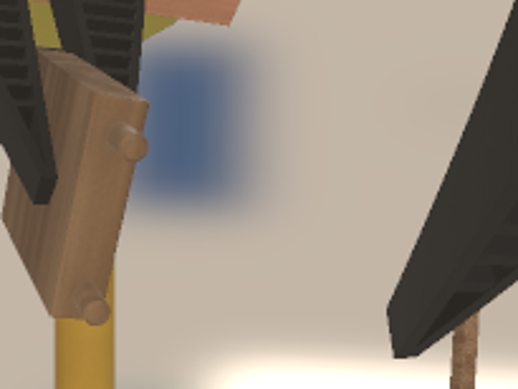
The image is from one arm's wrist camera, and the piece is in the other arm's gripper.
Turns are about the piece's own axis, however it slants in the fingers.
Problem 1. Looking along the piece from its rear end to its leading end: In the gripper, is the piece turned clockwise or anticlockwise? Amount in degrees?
anticlockwise, 4 degrees
